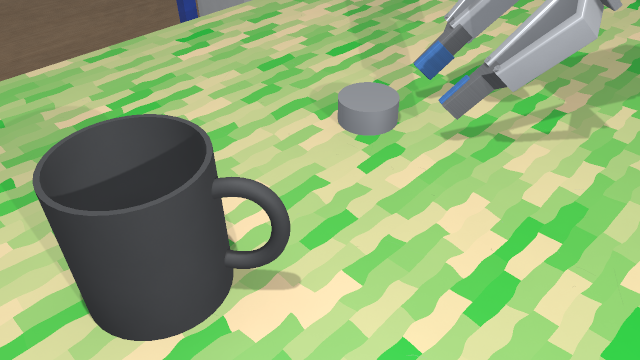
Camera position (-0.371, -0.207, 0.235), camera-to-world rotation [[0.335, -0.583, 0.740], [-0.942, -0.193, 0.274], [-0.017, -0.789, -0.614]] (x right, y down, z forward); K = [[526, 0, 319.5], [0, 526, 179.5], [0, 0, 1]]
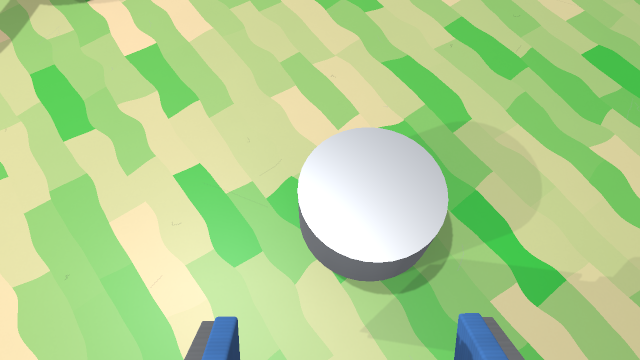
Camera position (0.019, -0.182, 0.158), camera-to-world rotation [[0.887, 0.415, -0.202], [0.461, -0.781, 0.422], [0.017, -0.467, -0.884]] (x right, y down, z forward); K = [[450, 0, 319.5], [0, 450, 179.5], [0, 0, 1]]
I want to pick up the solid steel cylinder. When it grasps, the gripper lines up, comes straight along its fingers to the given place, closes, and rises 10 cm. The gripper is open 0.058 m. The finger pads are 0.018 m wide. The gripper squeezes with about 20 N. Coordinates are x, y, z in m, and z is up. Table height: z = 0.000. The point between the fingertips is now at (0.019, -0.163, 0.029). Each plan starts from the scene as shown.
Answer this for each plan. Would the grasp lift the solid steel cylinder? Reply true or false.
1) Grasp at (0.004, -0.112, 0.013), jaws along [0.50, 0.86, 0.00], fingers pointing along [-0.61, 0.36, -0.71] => true
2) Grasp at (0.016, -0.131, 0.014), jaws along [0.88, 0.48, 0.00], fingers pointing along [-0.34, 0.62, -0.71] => false
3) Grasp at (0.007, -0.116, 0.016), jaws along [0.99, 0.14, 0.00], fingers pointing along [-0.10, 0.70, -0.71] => true
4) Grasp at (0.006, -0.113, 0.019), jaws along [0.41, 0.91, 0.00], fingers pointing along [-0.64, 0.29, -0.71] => true
